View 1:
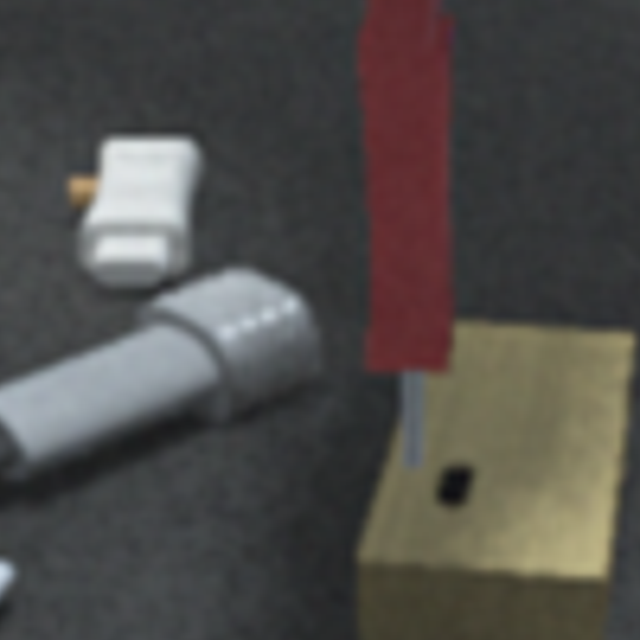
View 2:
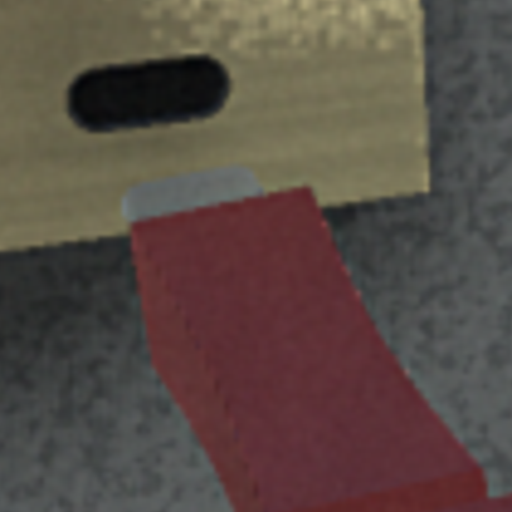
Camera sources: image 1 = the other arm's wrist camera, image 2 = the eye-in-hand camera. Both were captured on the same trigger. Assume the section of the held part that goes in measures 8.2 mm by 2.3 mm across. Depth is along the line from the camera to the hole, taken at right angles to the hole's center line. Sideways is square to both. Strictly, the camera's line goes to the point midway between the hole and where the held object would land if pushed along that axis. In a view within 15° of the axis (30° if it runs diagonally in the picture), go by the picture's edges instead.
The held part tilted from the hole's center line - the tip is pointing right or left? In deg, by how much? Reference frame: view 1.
0.0 degrees
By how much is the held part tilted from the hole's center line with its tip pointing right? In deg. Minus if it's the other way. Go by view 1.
0.0
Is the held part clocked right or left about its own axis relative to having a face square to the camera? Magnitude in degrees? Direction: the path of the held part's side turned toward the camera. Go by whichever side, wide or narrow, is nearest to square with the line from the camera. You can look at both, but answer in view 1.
Unclear from this view: somewhere between 24.0 degrees left and 18.0 degrees right. I'd look again from closer, or from another side.
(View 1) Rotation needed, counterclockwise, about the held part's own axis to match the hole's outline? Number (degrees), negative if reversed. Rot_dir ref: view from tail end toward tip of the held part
-4.1
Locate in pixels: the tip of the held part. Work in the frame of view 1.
(414, 451)
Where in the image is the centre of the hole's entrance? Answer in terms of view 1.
(455, 485)
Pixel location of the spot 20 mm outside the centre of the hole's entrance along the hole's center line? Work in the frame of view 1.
(454, 334)
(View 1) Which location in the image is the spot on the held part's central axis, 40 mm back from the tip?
(408, 121)
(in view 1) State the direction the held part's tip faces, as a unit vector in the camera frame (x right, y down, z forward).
[-0.05, 0.82, 0.57]
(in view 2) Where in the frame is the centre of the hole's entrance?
(148, 93)
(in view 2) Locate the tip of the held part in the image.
(187, 191)
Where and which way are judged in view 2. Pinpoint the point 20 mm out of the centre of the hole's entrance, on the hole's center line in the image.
(212, 215)
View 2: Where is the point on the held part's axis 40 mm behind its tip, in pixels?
(340, 487)
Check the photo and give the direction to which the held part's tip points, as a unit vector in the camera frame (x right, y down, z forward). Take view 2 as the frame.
[-0.27, -0.38, 0.88]
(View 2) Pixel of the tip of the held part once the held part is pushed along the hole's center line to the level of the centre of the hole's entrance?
(172, 162)
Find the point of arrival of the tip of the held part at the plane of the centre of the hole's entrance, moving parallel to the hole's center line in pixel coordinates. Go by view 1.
(415, 487)
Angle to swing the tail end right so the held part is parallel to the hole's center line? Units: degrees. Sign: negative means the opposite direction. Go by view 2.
0.0
